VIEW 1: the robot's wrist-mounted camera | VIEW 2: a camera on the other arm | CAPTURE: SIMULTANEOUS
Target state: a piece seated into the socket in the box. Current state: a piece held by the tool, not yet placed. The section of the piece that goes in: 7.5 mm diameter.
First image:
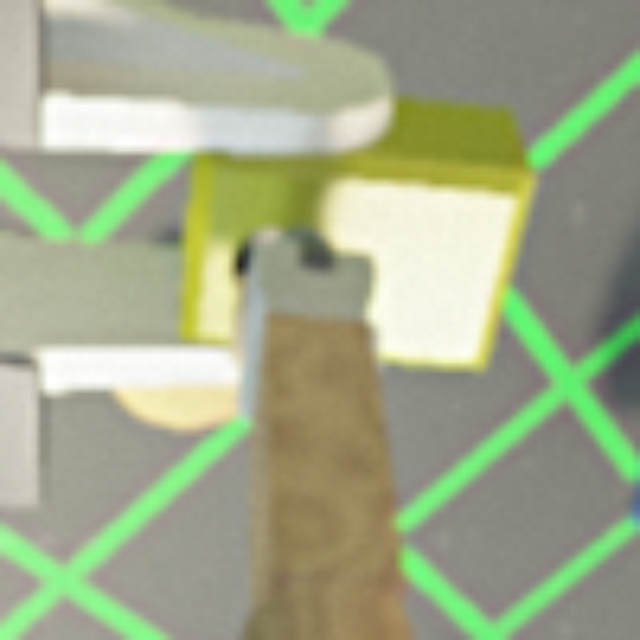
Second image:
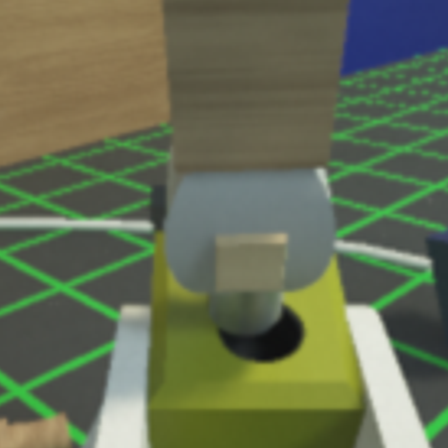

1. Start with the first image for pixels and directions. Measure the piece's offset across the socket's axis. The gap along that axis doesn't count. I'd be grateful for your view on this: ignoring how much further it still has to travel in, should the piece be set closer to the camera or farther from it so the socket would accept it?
farther
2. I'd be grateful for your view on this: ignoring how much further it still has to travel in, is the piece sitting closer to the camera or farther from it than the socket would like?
closer
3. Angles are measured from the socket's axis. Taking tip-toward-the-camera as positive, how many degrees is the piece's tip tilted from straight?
-2.4 degrees
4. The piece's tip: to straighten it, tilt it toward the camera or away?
Toward, by 2.4°.
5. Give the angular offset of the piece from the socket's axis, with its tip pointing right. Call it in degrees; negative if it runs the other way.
0.5
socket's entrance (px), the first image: (275,272)
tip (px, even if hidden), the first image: (299,260)
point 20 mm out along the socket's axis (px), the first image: (282,392)
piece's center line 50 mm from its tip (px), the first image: (323,605)
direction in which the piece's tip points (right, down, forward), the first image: [-0.01, -0.67, 0.74]
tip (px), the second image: (244,312)
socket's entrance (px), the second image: (261,329)
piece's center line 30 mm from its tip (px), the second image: (250,38)
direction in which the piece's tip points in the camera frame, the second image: [0.04, 0.69, 0.73]
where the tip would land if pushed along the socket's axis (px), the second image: (244,313)
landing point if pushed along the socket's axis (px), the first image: (299,258)
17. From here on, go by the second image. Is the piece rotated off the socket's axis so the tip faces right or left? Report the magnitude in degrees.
right, 2.1°
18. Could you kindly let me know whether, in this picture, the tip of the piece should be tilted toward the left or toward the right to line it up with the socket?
The tip should be tilted toward the left.
